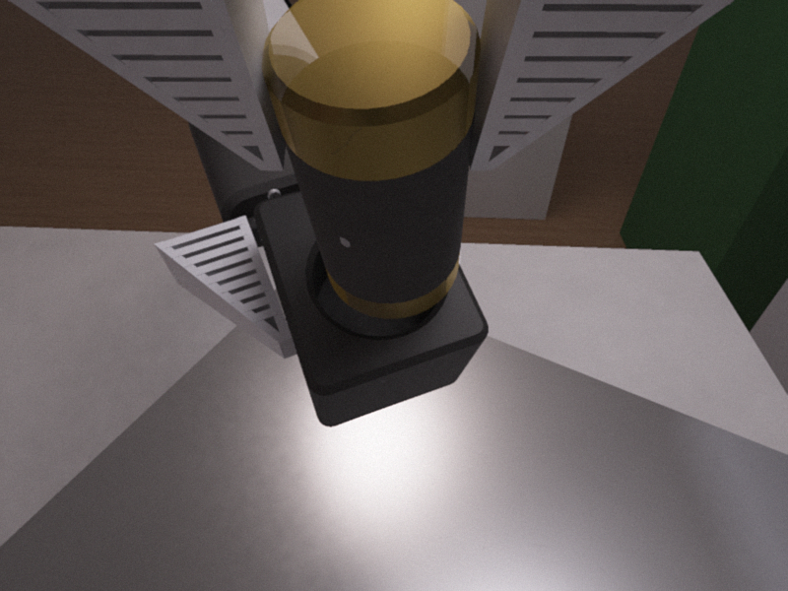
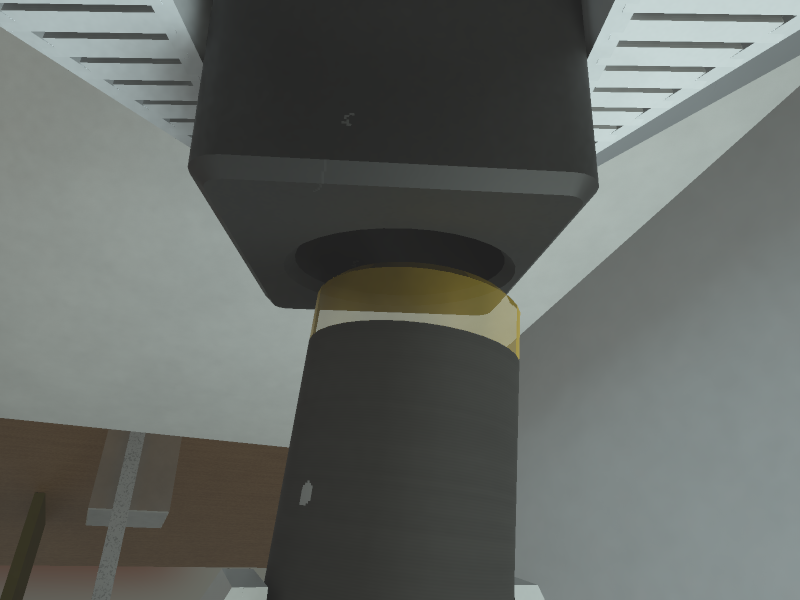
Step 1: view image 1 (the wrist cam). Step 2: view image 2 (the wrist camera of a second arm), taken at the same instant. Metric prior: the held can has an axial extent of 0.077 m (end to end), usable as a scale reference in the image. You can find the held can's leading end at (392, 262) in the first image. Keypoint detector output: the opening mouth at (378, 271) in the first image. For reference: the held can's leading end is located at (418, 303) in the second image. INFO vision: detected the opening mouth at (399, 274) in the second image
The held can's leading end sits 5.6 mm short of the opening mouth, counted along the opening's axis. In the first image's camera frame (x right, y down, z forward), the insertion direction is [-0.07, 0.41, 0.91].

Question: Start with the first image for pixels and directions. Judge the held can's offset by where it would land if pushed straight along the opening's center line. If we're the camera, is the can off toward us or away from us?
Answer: away from us
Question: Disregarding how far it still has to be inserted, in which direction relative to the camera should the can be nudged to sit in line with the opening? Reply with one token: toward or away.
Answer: toward
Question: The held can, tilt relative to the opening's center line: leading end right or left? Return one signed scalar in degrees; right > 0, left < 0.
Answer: 8
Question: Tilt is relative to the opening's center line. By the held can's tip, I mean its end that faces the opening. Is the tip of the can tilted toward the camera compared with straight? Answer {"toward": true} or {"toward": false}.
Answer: {"toward": true}
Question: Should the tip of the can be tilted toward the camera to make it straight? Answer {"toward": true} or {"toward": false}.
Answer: {"toward": false}
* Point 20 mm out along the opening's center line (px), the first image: (381, 239)
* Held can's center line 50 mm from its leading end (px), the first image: (380, 146)
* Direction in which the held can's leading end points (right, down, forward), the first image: [0.06, 0.47, 0.88]
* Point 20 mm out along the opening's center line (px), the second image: (397, 373)
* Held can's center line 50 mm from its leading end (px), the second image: (389, 579)
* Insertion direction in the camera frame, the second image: [0.02, -0.96, 0.28]
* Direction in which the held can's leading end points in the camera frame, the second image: [0.11, -0.91, 0.39]
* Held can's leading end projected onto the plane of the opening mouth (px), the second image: (418, 277)
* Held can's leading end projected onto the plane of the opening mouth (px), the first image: (391, 270)
